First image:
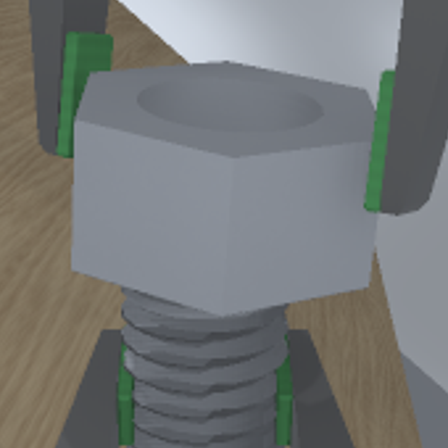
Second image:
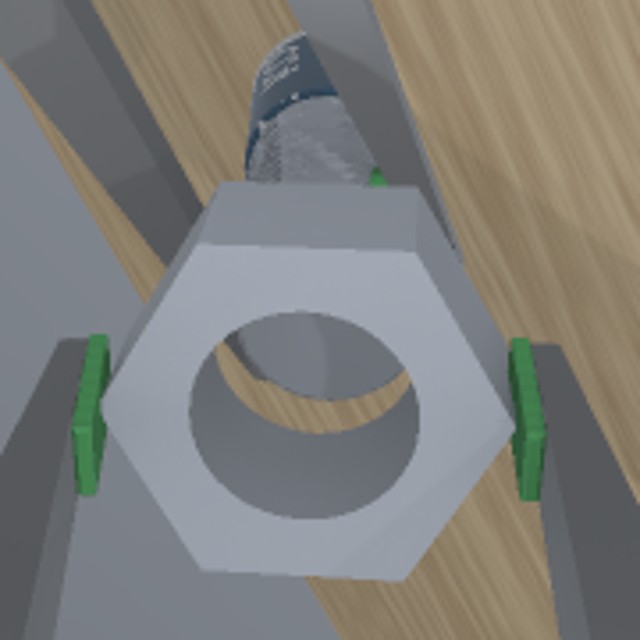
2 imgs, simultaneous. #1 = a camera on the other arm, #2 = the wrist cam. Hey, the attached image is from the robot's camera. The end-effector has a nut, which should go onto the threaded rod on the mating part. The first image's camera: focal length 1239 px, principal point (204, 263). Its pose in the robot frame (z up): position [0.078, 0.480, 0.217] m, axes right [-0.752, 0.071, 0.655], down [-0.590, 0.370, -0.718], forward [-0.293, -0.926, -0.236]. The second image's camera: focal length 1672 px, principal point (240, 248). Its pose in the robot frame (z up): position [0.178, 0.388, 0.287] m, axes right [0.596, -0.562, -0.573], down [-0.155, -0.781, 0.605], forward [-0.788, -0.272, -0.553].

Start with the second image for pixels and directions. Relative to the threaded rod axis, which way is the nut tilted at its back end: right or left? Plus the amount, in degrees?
4 degrees left
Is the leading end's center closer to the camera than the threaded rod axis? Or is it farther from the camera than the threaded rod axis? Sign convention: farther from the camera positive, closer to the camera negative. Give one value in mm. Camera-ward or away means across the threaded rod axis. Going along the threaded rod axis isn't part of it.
1.2
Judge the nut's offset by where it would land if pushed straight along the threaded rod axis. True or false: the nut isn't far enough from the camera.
False
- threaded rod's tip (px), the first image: (204, 276)
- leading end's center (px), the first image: (219, 247)
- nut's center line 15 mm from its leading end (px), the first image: (227, 142)
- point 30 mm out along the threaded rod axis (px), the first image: (204, 61)
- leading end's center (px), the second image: (316, 339)
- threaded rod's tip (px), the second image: (330, 315)
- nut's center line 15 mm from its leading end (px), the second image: (307, 395)
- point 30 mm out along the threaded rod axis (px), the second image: (333, 431)
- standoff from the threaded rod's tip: 4.3 mm
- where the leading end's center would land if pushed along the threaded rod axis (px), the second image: (316, 325)
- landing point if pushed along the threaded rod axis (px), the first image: (219, 275)
